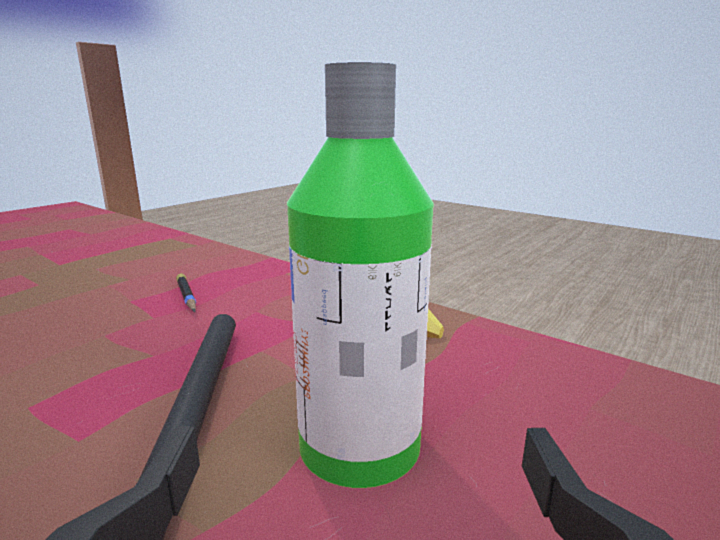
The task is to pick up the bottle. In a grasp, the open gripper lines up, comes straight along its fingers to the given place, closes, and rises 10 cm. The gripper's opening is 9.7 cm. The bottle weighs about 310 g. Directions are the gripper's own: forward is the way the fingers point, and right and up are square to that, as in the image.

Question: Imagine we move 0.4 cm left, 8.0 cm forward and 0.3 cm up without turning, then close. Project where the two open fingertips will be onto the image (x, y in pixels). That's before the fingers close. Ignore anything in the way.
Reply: (245, 321) and (459, 321)

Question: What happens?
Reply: It's held firmly, and lifts cleanly.
